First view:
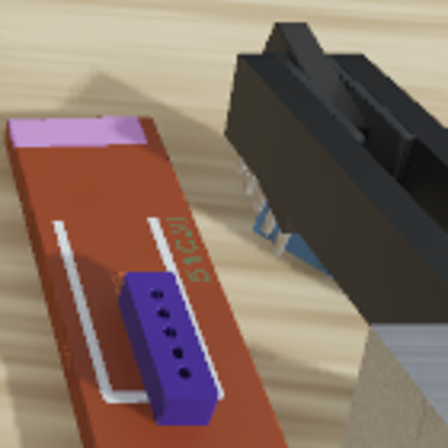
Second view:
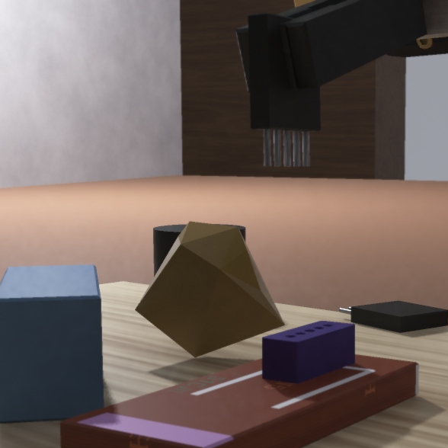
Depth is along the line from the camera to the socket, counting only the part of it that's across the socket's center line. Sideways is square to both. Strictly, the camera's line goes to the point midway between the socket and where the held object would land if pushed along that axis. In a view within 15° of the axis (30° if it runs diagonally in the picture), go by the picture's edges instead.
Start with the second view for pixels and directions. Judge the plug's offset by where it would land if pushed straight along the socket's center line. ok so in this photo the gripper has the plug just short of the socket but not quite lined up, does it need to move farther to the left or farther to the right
farther to the right
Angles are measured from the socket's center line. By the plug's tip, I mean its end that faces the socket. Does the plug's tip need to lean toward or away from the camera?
It needs to lean away from the camera.
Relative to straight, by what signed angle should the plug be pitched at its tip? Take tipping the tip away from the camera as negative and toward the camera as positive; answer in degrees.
-3°
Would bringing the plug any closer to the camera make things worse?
No
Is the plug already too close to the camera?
No
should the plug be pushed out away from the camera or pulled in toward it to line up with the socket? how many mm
pulled in toward the camera, 4.3 mm
